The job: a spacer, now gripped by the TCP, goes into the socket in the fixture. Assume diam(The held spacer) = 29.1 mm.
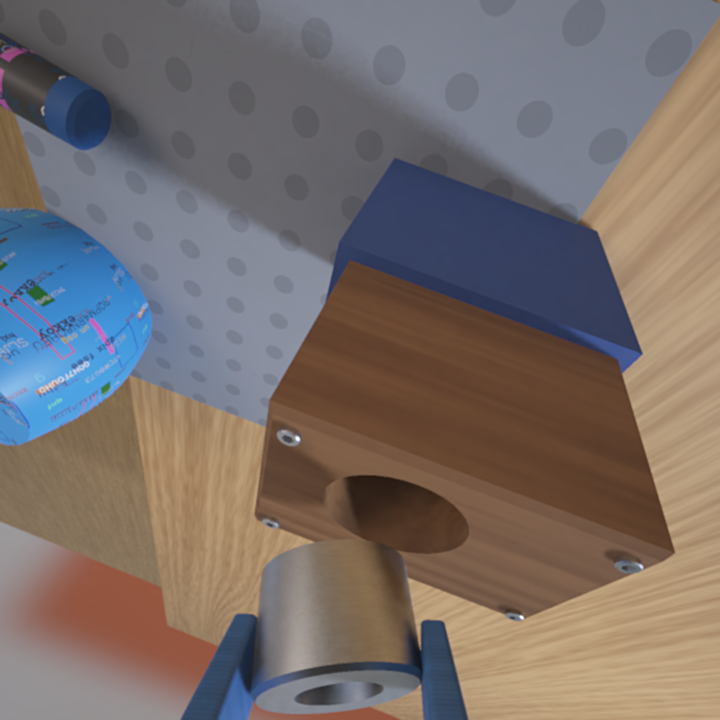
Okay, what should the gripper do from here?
Swing the spacer's tail end 20° to the left and 5° away from the viewer, pivoting on its leading end. Shift the spacer 9 mm to the right and 3 mm toward the viewer. Then push it straight in.
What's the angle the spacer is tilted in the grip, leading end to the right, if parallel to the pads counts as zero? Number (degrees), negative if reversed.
-8
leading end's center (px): (334, 573)
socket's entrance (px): (393, 518)
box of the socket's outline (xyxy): [323, 474, 469, 553]
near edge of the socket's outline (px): (405, 480)
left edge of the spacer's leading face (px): (261, 577)
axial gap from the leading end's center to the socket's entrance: 13 mm
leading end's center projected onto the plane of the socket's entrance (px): (352, 512)
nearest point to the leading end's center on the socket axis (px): (379, 582)
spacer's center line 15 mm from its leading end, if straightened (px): (308, 662)
